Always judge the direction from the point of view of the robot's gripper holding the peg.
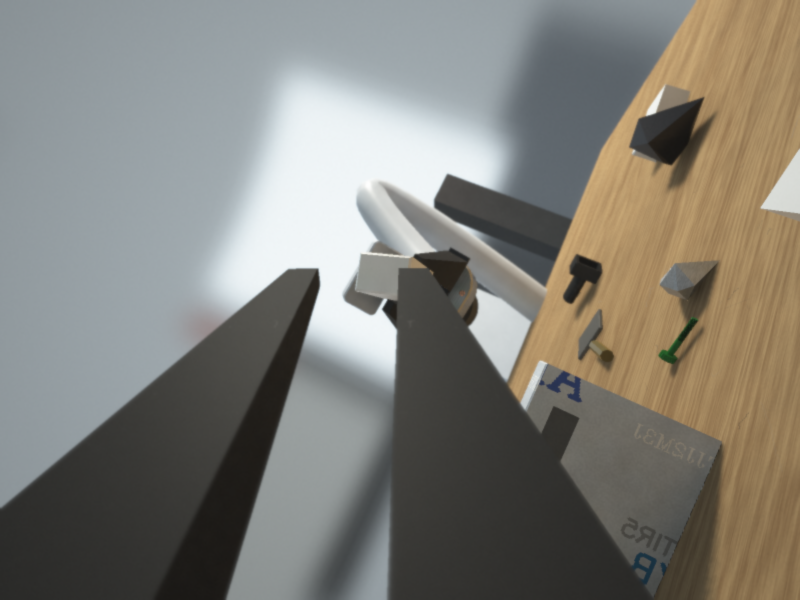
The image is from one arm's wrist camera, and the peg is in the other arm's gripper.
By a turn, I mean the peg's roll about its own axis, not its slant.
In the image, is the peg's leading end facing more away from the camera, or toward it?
Toward
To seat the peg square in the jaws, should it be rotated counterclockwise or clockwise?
Counterclockwise
